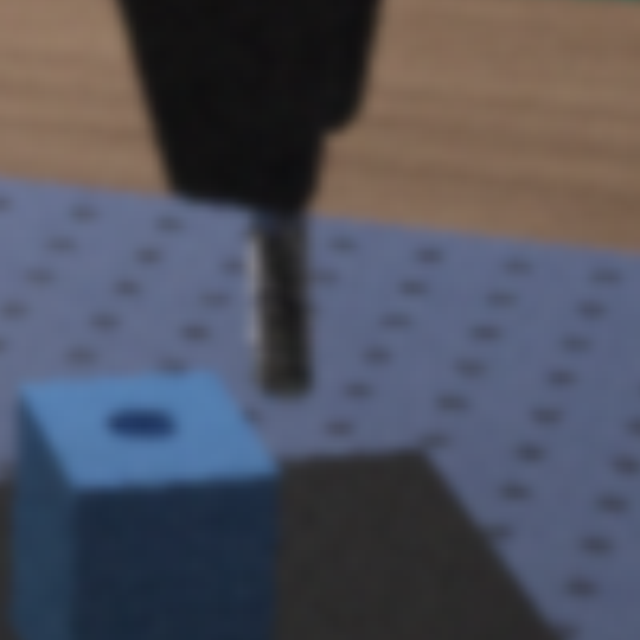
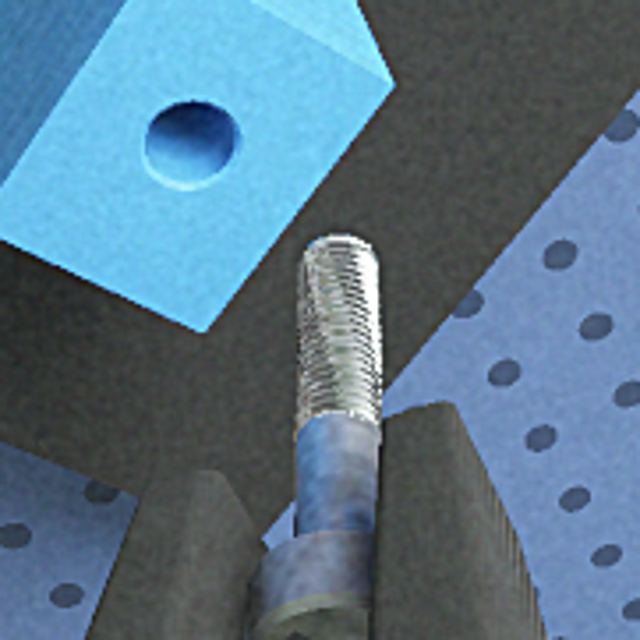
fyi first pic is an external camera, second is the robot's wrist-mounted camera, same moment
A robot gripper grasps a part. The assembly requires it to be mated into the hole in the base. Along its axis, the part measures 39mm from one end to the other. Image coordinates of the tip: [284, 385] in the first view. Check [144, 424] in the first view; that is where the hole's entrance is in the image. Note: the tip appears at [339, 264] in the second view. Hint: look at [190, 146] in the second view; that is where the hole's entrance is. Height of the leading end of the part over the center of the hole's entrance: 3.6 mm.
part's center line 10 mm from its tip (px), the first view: [281, 300]
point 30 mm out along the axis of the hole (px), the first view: [155, 136]
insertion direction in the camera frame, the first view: [-0.04, 0.97, 0.24]
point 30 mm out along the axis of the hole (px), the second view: [258, 395]
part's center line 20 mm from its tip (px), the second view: [339, 447]
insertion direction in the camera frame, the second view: [-0.20, -0.62, 0.76]
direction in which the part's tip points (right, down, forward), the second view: [-0.01, -0.68, 0.73]
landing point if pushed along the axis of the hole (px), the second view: [329, 238]
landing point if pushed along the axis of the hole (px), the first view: [282, 420]
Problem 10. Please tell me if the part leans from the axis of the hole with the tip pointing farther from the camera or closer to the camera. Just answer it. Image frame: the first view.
farther
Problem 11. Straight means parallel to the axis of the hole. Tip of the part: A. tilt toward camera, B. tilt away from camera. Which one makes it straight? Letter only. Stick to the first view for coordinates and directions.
A
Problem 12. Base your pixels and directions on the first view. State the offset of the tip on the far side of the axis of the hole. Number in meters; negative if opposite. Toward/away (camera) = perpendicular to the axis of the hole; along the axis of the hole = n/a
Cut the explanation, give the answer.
0.002
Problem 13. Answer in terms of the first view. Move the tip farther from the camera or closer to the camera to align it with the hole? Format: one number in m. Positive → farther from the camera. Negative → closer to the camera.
-0.002
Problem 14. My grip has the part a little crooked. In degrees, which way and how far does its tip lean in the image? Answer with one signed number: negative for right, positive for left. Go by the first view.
-4°
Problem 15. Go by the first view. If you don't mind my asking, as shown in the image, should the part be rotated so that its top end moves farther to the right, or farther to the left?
Its top end should move 4° farther to the right.
